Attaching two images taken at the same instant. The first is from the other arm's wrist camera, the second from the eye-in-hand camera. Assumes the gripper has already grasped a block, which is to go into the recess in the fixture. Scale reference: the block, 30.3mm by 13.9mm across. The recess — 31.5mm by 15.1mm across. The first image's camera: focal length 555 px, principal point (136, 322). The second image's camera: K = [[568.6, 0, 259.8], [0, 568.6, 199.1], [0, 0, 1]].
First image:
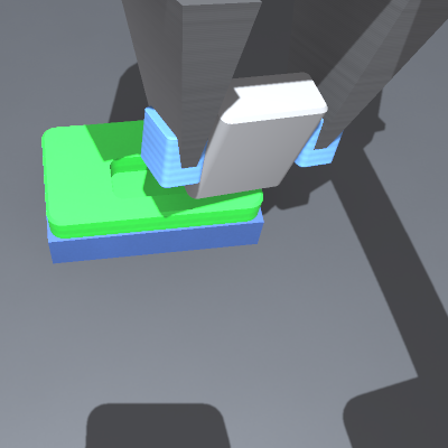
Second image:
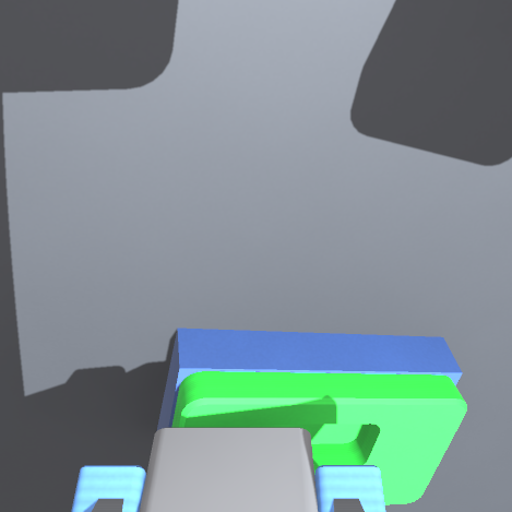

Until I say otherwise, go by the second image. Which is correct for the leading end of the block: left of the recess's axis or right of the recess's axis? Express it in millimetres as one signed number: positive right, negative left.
-15

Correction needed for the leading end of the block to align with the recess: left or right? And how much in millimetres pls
15 mm right

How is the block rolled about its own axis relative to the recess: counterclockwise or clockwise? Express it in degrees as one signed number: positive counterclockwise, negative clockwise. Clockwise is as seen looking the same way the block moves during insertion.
12

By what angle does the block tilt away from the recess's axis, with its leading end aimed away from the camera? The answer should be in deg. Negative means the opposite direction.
4

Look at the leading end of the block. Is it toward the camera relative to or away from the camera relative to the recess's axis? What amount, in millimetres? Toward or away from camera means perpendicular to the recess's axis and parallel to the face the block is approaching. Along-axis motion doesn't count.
12 mm toward

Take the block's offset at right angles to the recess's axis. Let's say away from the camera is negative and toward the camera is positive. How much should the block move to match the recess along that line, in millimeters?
-12 mm
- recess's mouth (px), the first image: (163, 174)
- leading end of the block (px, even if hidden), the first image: (227, 175)
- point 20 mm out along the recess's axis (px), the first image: (167, 125)
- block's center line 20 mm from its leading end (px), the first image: (253, 124)
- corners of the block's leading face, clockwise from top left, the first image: (176, 165), (261, 153), (277, 185), (191, 198)
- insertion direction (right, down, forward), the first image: [-0.01, 0.41, 0.91]
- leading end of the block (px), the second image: (233, 448)
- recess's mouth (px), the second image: (307, 448)
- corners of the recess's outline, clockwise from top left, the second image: (243, 424), (383, 423), (364, 468), (230, 472)
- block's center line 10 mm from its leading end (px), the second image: (231, 495)
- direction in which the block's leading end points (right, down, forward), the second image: [0.00, -0.47, 0.88]
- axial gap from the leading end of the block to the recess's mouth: 4 mm
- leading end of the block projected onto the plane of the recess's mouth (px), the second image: (230, 431)
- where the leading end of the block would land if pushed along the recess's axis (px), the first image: (225, 183)
